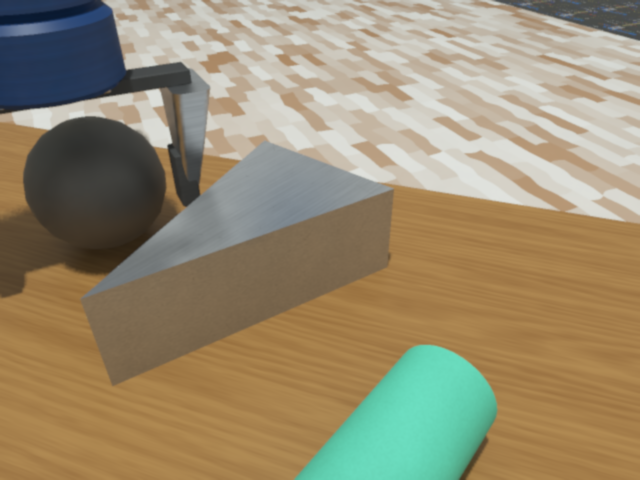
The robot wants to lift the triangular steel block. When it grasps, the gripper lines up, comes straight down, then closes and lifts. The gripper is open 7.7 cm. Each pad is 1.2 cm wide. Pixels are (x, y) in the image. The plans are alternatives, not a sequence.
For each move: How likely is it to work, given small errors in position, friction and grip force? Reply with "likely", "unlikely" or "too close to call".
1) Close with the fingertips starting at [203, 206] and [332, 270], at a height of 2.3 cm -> too close to call
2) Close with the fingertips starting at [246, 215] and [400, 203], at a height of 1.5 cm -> unlikely
